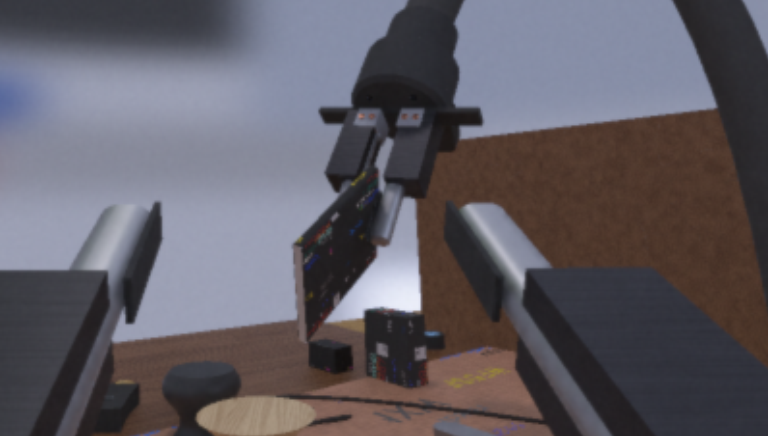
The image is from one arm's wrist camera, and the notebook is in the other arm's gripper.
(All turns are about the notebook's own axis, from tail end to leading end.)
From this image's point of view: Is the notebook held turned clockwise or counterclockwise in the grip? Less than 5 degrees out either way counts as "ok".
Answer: Clockwise

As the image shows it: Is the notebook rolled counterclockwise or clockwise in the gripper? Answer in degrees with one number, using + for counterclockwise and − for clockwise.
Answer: -13
